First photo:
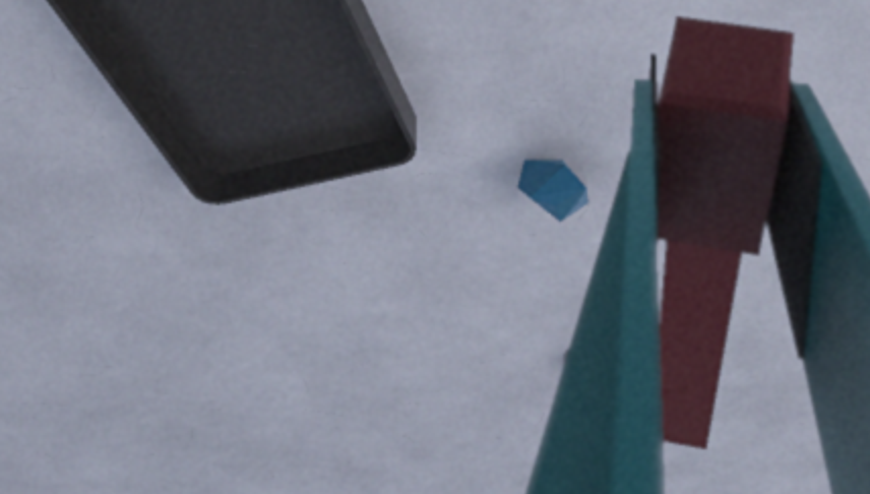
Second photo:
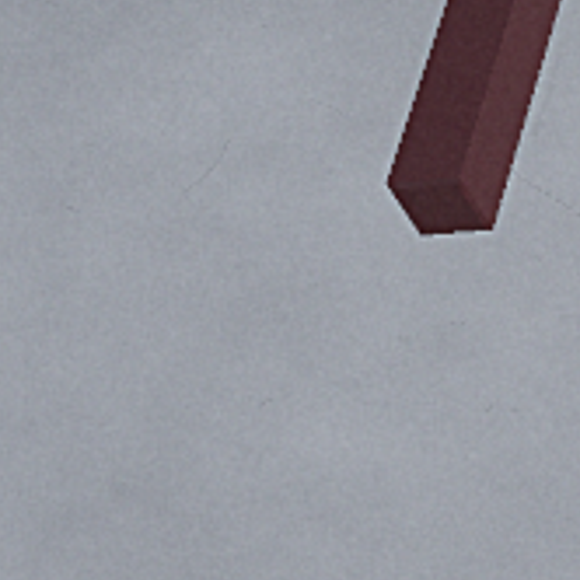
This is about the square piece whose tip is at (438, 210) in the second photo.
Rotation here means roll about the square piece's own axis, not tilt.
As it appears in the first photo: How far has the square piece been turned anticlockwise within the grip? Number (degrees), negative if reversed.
-9.0
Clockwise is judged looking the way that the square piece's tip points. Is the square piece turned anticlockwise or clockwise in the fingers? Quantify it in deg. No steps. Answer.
9.0° clockwise
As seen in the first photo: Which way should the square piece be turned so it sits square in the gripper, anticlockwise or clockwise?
anticlockwise
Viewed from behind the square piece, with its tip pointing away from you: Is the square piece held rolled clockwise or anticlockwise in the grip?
clockwise
